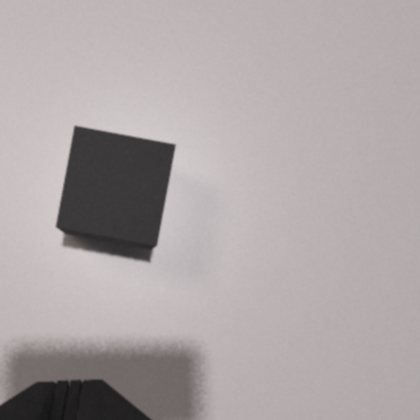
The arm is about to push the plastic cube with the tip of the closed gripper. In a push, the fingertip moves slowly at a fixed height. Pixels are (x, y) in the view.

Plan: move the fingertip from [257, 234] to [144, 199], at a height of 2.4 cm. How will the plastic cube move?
It slides along with almost no turn.
